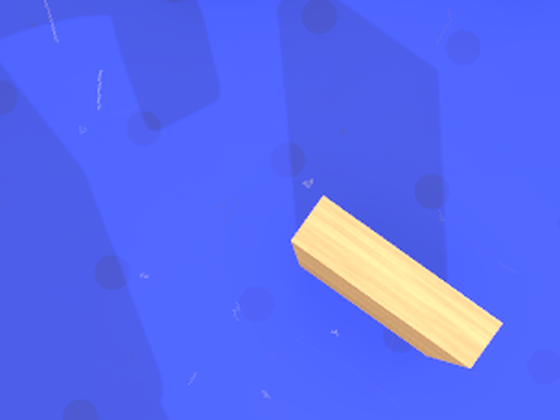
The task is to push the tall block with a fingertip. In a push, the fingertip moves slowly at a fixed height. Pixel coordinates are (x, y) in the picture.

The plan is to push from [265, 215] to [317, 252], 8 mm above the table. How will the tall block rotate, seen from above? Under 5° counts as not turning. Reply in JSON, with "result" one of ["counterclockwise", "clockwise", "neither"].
{"result": "neither"}
